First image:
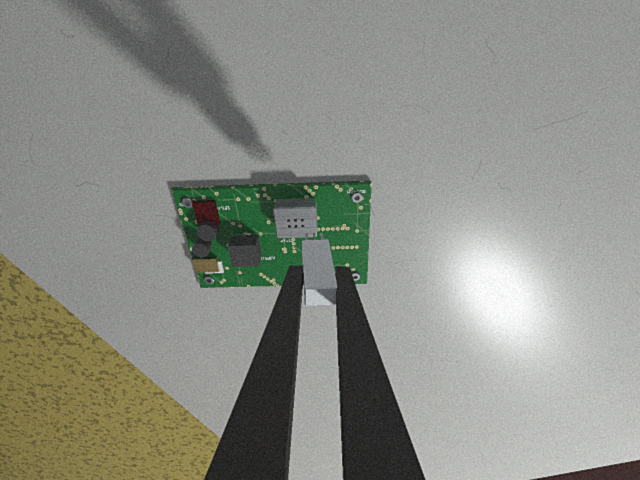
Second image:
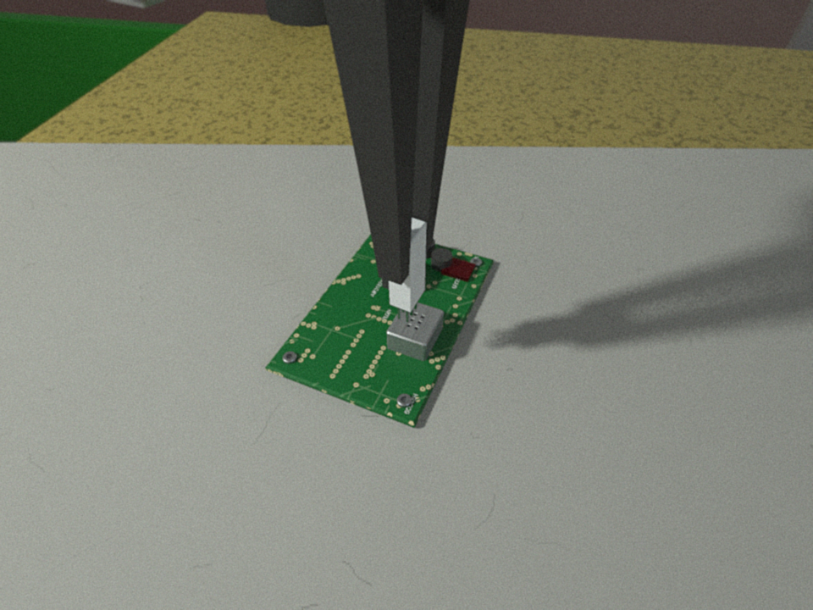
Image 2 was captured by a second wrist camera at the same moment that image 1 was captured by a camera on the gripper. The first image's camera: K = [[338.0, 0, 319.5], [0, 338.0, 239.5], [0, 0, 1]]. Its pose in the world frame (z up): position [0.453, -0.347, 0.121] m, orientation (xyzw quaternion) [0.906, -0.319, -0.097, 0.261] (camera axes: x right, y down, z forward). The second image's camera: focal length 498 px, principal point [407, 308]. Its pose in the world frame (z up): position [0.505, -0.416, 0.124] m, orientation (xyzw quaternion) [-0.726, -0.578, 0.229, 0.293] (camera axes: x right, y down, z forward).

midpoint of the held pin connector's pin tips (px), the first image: [313, 237]
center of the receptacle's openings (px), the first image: [295, 223]
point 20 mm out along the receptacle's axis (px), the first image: [291, 253]
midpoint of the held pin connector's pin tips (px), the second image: [407, 313]
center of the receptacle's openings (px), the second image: [415, 320]
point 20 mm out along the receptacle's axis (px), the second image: [417, 272]
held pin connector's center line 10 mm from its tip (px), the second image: [407, 289]
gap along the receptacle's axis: 11 mm
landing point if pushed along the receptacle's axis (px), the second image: [407, 337]
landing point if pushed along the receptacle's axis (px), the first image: [314, 222]

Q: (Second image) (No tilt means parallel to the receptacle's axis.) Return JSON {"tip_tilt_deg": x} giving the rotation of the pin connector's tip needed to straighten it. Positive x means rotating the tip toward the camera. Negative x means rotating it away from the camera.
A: {"tip_tilt_deg": 5.0}

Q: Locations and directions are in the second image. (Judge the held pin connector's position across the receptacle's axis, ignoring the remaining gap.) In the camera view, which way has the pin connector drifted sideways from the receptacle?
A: To the left

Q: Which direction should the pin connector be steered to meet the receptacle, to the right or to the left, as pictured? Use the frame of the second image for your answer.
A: It should be steered to the right.

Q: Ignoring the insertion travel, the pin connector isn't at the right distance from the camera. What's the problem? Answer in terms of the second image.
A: It's too close to the camera.

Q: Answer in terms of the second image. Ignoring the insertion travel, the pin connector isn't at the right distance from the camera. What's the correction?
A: Move it farther from the camera.

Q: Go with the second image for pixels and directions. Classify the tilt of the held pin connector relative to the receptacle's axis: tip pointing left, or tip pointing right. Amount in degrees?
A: right, 0.8°

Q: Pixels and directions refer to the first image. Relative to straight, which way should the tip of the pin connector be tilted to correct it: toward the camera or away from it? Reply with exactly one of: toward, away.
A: toward

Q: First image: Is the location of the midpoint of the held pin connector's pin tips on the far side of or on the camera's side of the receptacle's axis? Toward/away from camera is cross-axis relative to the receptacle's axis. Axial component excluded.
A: camera's side
